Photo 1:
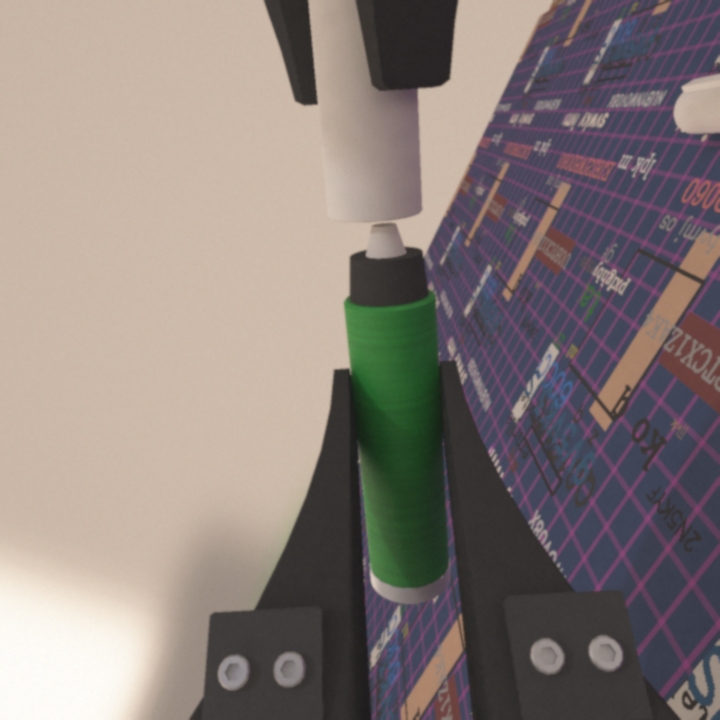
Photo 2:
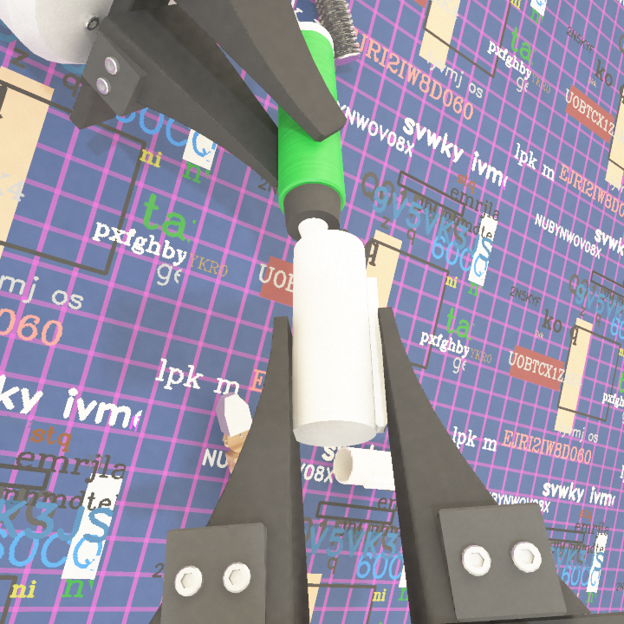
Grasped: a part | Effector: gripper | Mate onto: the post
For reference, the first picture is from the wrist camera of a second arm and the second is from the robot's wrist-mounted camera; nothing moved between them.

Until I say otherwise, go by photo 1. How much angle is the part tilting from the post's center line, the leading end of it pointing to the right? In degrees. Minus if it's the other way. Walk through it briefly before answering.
Leading end at (375, 214)
20 mm back along its center line: (368, 105)
If it were straight, that would be at (366, 105)
The difference has a component of 1.8 px to the right
At about 5.38 px/mm, that's 1.8 / 5.38 = 0.3 mm
Its back end leans asin(0.3 / 20) = 1° that way, so its leading end points to the left
So: -1
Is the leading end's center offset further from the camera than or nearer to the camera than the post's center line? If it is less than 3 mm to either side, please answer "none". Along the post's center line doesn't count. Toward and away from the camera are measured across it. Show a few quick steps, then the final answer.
Photo 1: leading end at (375, 214), post at (383, 224)
Photo 2: leading end at (329, 251), post at (313, 244)
Let g be the gap along the axis, d the offset away from photo 1's camera, and s the offset to the right in photo 1
s ≈ -1.5 mm
In photo 1 it looks 2.2 mm out along the axis: 0.99 g + 0.15 d = 2.2
In photo 2 it looks 3.9 mm across the axis (right is positive): 0.81 d - 0.58 s = 3.9
Solving: g = 1.7 mm, d = 3.7 mm
So: further
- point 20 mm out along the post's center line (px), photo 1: (375, 113)
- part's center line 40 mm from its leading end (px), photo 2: (332, 394)
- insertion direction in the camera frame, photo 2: [-0.03, -0.86, 0.50]
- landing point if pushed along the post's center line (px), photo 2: (328, 246)
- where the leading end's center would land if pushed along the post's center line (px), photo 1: (375, 222)
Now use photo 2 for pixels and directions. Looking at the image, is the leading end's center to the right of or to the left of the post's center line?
right
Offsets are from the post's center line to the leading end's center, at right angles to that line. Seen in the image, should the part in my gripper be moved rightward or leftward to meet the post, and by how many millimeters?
Leftward, 3.9 mm
